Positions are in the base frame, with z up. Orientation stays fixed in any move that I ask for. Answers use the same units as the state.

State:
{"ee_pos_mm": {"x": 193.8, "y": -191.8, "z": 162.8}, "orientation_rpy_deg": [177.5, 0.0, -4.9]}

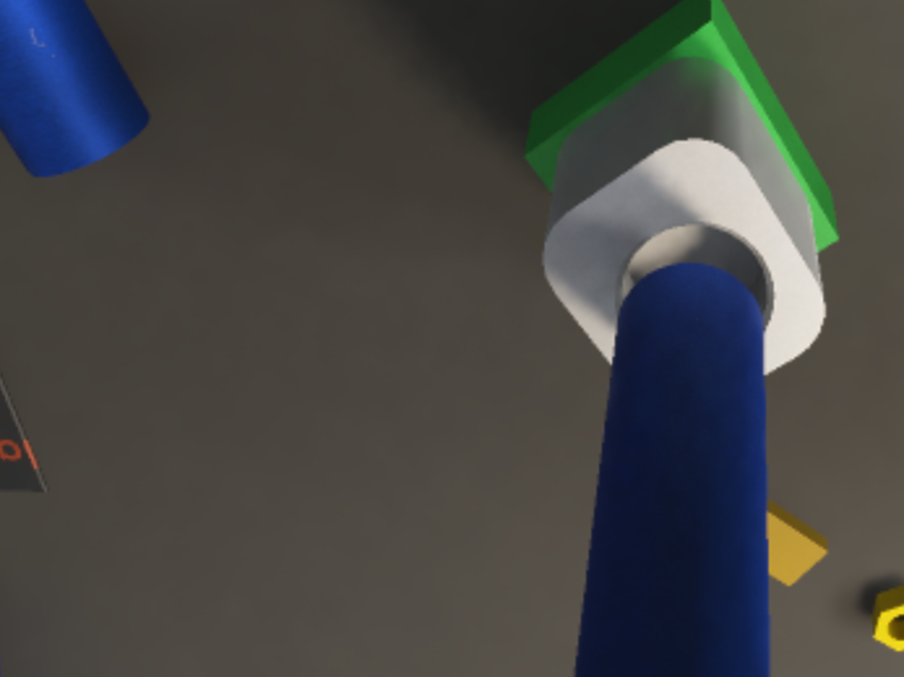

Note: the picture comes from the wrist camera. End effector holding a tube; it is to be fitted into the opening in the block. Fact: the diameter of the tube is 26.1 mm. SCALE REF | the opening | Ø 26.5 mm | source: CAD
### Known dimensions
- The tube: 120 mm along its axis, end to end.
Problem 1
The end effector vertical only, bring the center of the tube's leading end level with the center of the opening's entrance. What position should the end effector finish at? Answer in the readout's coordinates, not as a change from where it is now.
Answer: {"x": 193.8, "y": -191.8, "z": 153.4}
